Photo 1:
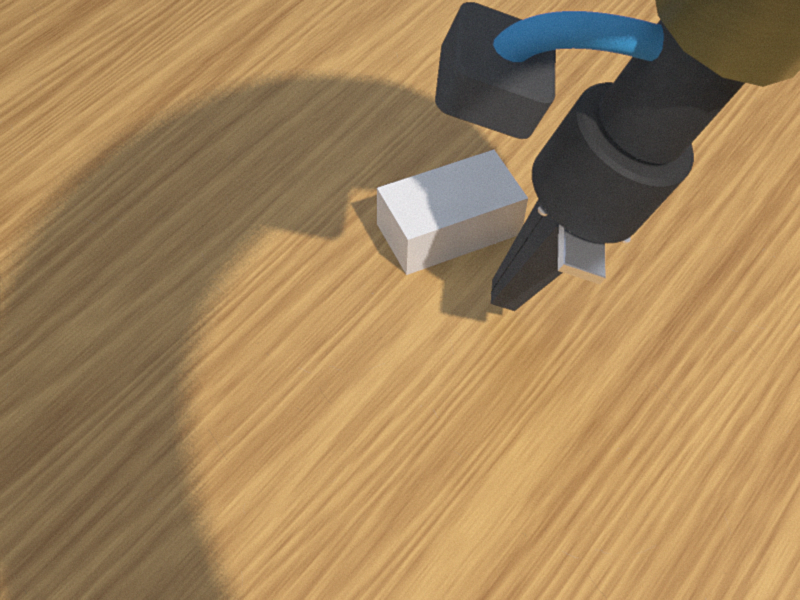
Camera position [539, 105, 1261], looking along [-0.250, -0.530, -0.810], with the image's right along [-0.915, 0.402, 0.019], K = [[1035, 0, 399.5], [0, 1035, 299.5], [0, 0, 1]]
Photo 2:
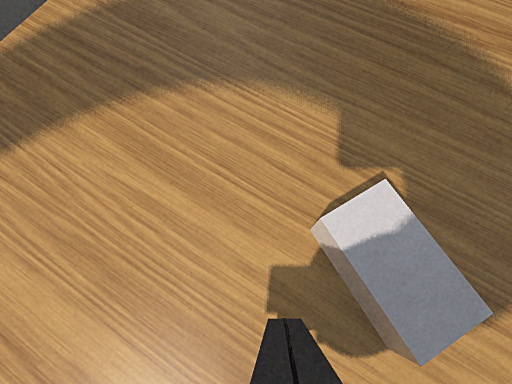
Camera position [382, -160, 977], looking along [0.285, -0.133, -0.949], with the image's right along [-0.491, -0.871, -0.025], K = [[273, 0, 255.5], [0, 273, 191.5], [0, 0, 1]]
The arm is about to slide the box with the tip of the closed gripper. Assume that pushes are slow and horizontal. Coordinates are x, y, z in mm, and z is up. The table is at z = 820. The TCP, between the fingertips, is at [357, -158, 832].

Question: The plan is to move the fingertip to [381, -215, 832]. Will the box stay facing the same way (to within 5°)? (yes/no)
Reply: no

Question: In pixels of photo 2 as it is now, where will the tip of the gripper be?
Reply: [352, 230]

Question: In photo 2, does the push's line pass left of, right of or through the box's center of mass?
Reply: Left of it
